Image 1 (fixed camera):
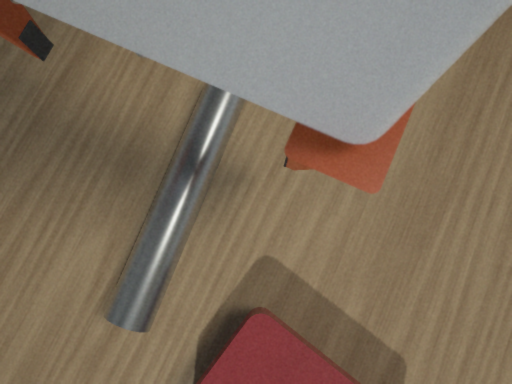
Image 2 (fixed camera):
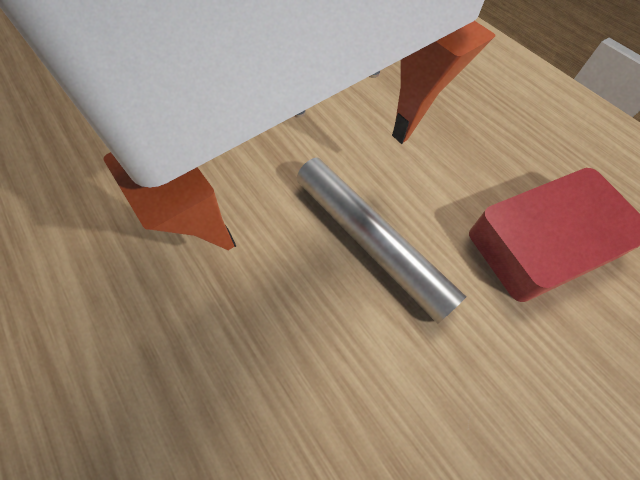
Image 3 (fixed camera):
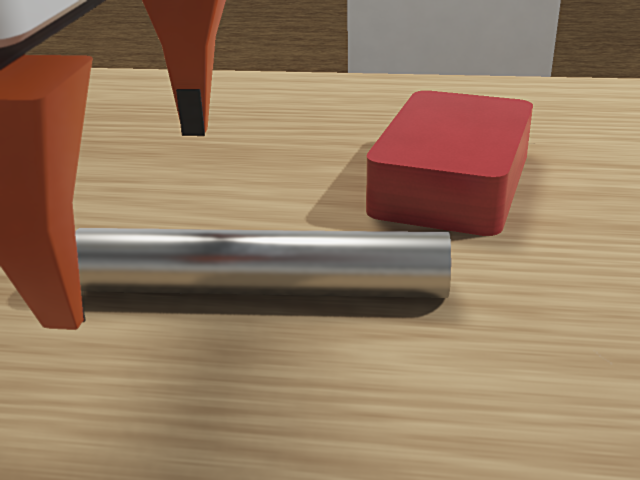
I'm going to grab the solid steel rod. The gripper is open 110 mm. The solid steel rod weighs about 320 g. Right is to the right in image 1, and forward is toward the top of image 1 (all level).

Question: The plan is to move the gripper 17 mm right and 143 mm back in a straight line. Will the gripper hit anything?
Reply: No.
